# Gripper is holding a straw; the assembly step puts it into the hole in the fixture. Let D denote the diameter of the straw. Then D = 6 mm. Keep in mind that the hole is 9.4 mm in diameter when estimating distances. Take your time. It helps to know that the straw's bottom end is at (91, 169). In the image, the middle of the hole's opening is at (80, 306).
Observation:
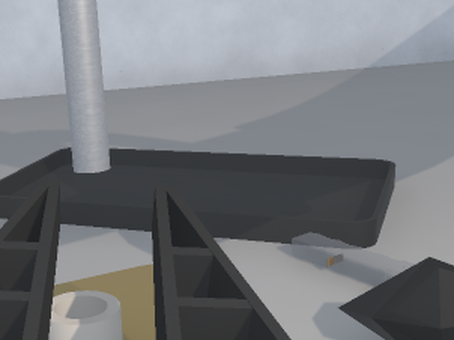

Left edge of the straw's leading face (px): (73, 170)
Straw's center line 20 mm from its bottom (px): (80, 44)
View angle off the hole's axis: 65°
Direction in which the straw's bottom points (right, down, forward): [0.09, 0.96, 0.27]
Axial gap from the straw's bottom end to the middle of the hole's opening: 24.1 mm
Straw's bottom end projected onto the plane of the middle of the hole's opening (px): (101, 303)

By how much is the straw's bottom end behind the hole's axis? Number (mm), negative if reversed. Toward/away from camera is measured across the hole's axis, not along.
+0.9

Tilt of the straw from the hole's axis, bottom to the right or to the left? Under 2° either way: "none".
none

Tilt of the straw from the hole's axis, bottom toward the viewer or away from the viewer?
Toward
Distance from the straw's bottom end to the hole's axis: 3.7 mm
